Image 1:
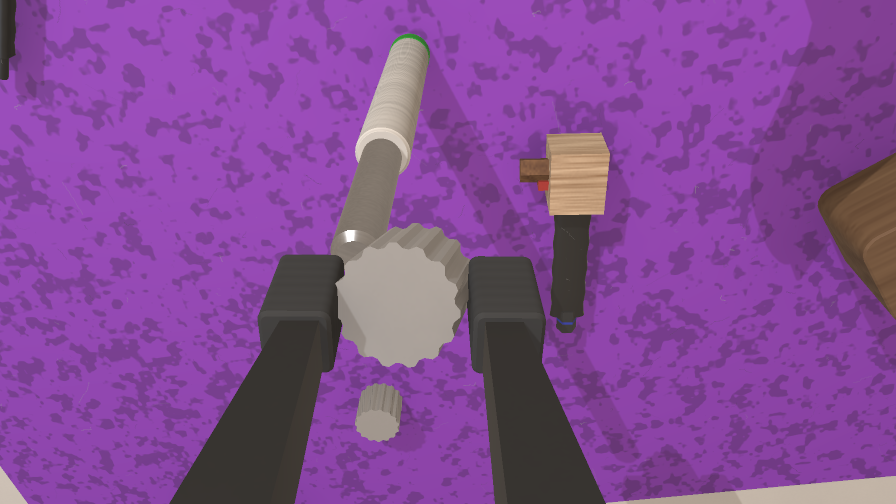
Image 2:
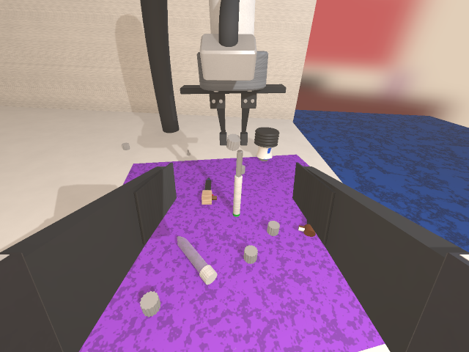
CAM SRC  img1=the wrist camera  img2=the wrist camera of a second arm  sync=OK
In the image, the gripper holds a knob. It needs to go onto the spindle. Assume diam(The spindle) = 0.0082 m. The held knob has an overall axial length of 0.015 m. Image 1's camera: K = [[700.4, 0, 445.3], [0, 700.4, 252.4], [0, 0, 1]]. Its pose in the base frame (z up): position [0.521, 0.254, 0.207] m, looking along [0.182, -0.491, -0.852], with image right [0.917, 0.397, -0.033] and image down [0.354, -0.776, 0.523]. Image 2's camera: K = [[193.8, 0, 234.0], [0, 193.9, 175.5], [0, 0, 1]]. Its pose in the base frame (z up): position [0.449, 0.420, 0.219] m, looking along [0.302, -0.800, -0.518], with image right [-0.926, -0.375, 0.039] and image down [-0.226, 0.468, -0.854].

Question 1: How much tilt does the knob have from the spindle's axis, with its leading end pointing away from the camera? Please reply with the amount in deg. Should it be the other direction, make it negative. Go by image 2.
18.6

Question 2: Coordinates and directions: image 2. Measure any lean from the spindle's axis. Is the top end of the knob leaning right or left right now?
Right

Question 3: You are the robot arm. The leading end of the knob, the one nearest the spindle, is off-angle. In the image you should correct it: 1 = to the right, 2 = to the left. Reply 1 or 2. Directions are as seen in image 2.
1
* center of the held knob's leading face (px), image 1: (417, 278)
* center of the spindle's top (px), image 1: (354, 256)
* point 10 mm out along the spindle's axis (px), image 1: (345, 292)
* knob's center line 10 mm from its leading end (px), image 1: (403, 296)
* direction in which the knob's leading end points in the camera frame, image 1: [0.16, -0.21, 0.96]
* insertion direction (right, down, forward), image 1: [0.03, -0.52, 0.85]
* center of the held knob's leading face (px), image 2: (232, 146)
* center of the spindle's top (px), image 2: (240, 150)
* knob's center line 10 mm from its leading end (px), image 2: (233, 140)
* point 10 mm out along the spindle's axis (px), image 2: (240, 143)
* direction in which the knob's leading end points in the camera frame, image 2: [-0.17, 0.63, 0.76]
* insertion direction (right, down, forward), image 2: [-0.04, 0.85, 0.52]
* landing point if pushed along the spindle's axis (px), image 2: (232, 150)
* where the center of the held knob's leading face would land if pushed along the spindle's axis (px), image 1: (420, 259)

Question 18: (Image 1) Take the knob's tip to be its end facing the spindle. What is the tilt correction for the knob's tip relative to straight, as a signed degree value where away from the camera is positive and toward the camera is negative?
-17.2°

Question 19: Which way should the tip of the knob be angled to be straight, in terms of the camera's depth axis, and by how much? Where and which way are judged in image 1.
Toward the camera, 17.2°
